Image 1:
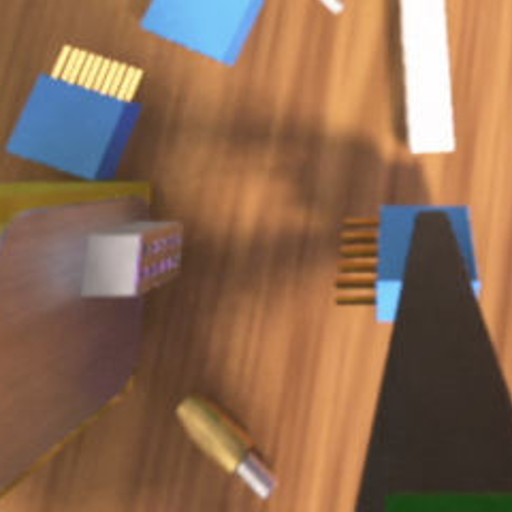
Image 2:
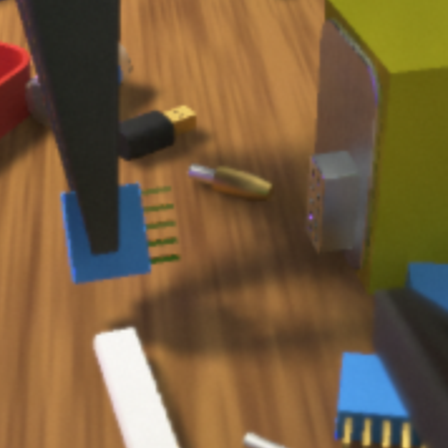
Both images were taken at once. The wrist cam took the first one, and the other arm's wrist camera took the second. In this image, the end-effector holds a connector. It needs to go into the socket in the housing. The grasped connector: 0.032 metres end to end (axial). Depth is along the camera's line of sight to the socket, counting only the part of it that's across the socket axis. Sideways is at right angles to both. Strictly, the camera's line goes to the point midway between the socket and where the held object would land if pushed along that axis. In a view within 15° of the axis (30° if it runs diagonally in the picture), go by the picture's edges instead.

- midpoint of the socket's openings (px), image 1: [162, 255]
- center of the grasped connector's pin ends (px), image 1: [340, 259]
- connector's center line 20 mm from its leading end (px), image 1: [423, 259]
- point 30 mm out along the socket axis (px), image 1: [284, 255]
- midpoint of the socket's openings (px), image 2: [314, 205]
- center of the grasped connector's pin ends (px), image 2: [173, 222]
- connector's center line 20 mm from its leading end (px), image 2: [107, 232]
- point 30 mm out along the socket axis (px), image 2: [219, 219]
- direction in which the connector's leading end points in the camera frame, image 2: [0.99, -0.14, 0.09]
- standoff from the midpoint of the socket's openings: 43.7 mm
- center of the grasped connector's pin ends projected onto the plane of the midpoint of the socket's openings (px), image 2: [313, 202]
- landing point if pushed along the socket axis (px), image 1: [160, 259]
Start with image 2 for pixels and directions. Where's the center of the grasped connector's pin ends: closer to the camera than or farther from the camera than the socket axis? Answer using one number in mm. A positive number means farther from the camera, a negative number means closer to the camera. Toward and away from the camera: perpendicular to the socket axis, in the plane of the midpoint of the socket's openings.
0.2
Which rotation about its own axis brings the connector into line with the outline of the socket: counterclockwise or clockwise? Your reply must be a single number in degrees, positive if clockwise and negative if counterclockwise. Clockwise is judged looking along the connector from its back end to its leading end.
33
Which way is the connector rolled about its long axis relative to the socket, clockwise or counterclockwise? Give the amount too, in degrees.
33° counterclockwise
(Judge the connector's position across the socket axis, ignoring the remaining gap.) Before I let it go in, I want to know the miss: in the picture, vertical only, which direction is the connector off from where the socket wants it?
Up
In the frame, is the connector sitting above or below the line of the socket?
Above
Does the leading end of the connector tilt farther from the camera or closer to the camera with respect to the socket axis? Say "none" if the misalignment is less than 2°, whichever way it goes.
none
